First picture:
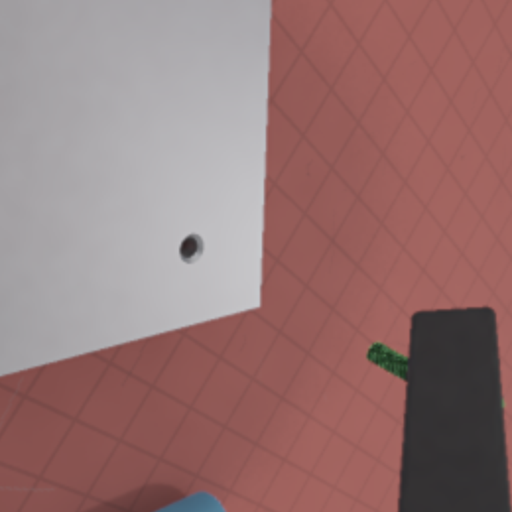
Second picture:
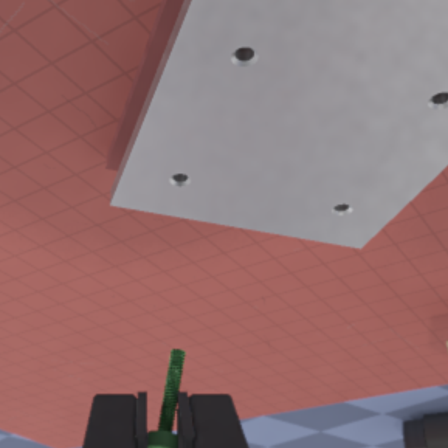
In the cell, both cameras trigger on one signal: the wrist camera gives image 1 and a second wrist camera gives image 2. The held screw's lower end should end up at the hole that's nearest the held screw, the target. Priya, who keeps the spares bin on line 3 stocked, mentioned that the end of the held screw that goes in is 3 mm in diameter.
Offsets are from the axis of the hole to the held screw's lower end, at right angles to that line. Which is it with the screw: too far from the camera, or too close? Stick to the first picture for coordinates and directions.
Too close to the camera, 4.6 mm.
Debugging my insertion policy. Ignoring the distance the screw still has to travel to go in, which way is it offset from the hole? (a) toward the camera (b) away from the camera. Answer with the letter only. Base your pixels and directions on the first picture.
a
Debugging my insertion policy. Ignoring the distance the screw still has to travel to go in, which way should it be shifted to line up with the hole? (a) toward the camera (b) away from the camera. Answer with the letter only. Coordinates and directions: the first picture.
b
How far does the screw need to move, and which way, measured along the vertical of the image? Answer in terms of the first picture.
4.0 mm toward the top
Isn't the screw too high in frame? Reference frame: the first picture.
No
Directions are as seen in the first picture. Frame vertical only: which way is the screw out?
Toward the bottom
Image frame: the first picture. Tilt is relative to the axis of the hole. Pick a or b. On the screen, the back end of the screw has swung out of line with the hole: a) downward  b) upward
a
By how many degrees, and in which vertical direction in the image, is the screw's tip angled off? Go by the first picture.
6° up
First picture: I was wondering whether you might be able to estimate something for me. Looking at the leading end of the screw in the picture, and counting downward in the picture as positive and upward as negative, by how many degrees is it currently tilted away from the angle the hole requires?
-6°
